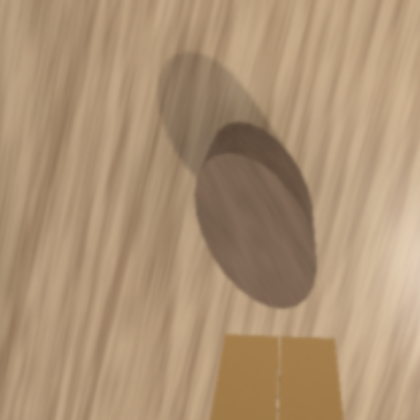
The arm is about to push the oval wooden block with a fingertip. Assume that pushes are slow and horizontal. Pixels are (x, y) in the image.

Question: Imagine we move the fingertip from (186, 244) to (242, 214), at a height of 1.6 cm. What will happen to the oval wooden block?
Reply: It slides along with almost no turn.
